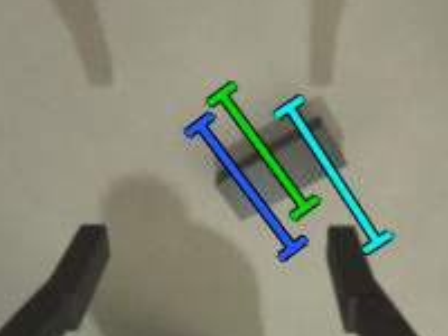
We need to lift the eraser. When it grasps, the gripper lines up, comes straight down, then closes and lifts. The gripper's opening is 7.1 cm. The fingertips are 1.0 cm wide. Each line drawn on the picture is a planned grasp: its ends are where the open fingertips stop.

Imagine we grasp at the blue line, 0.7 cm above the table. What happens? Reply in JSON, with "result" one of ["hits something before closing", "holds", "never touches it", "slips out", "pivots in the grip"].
{"result": "holds"}
